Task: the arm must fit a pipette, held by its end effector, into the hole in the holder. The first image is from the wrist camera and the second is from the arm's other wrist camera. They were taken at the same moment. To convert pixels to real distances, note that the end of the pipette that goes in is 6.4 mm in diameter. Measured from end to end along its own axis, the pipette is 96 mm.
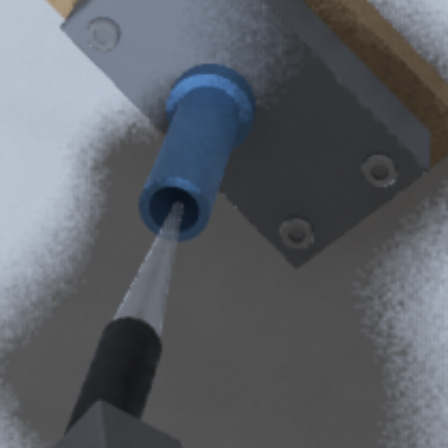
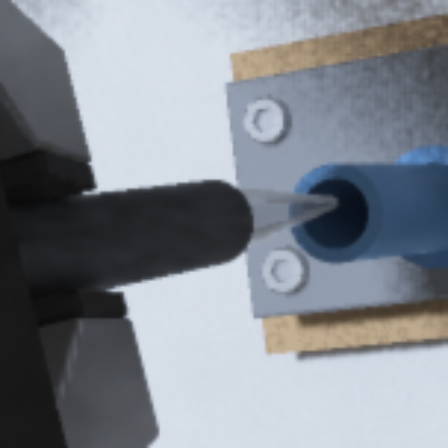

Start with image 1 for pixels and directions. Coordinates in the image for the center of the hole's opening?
(173, 209)
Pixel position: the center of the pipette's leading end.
(178, 205)
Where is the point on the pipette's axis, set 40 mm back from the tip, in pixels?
(114, 393)
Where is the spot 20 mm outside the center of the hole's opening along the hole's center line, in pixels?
(145, 287)
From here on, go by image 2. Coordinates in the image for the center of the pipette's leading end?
(331, 202)
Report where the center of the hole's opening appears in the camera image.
(334, 213)
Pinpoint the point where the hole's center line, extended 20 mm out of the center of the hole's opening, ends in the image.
(254, 218)
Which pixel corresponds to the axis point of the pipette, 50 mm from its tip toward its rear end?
(120, 238)
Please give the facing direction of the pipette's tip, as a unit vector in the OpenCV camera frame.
[0.48, -0.10, 0.87]
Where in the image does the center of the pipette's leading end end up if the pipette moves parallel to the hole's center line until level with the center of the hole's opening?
(332, 202)
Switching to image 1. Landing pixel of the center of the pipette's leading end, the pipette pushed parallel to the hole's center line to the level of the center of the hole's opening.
(179, 204)
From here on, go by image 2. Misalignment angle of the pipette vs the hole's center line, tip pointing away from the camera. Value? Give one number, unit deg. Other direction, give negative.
+2.2
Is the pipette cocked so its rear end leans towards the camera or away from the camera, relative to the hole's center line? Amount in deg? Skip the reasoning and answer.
towards, 2.2°
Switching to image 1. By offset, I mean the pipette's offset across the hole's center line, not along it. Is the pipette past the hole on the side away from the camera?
No
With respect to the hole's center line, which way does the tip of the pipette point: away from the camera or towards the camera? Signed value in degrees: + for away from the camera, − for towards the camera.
-3.0
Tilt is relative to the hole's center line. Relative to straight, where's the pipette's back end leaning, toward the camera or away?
It's leaning away from the camera.
